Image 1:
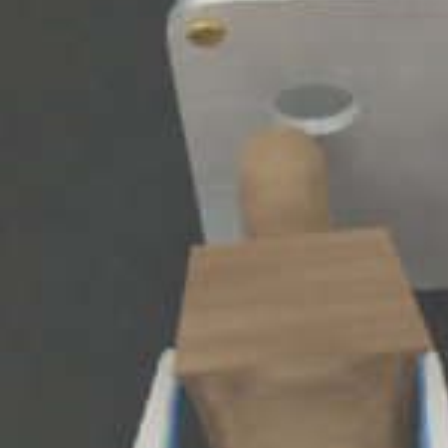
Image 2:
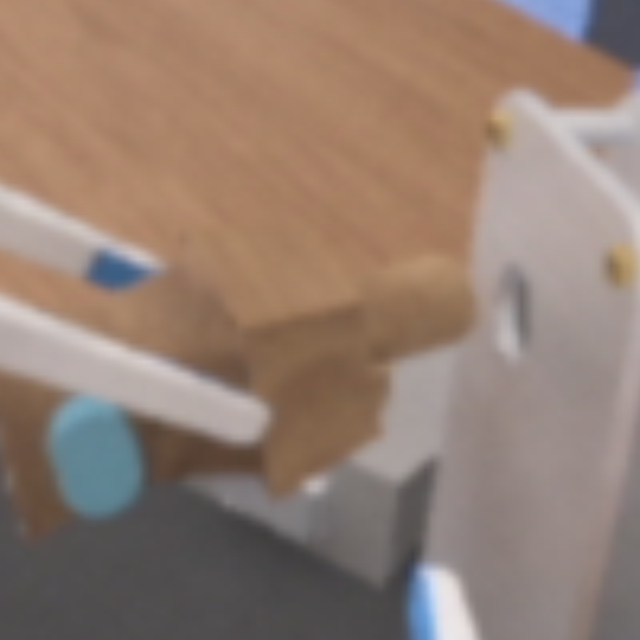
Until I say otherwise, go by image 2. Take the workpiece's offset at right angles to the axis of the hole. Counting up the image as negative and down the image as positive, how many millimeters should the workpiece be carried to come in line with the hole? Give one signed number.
+2.8 mm
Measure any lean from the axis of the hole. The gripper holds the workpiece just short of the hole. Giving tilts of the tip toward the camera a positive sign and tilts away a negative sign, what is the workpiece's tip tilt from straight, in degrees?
+2.7°
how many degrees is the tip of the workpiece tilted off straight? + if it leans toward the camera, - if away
+2.7°
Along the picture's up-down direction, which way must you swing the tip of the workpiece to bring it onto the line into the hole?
Downward
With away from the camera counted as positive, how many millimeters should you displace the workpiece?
-4.9 mm
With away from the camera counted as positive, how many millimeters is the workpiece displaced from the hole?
4.9 mm
